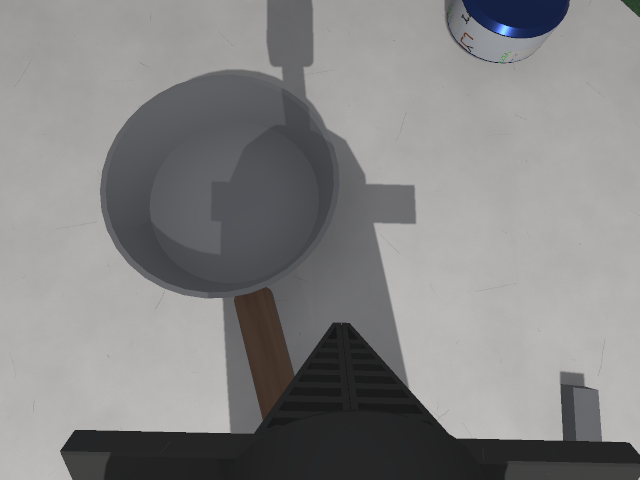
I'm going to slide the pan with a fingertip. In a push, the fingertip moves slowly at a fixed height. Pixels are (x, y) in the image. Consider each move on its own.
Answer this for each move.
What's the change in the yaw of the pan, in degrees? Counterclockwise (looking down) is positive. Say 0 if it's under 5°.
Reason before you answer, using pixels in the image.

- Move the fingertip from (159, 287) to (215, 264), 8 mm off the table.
Center of mass: (234, 204)
Looking along the push, its line passes 33 mm right of the center of mass.
Pushing on the right turns it counterclockwise.
Answer: 13

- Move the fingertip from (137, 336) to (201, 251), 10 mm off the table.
Center of mass: (234, 204)
Looking along the push, its line passes 1 mm left of the center of mass.
That leaves almost no lever to turn it.
Answer: 0

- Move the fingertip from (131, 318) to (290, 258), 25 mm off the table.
Center of mass: (234, 204)
Looking along the push, its line passes 52 mm right of the center of mass.
Pushing on the right turns it counterclockwise.
Answer: 24
